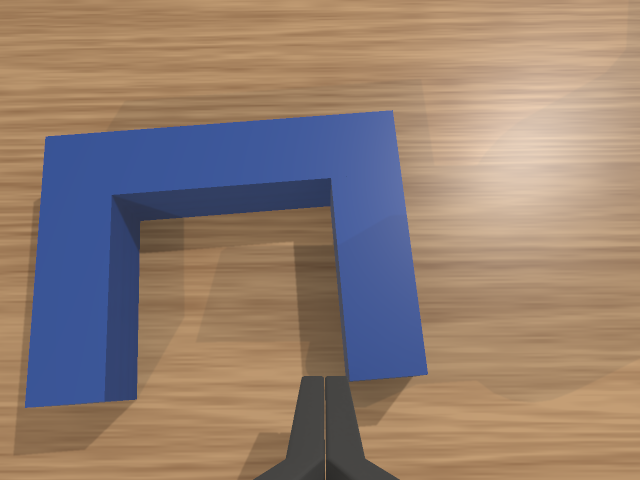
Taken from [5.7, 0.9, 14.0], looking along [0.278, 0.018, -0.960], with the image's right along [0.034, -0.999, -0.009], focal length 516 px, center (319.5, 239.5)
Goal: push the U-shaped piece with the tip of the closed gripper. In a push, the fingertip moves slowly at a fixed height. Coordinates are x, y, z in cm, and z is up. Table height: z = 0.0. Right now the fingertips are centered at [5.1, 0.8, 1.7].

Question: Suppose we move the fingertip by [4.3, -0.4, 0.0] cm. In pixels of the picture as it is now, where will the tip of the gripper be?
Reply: [348, 235]

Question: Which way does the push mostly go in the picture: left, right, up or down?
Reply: up

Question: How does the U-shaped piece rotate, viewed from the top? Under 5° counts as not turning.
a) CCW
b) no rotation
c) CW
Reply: a
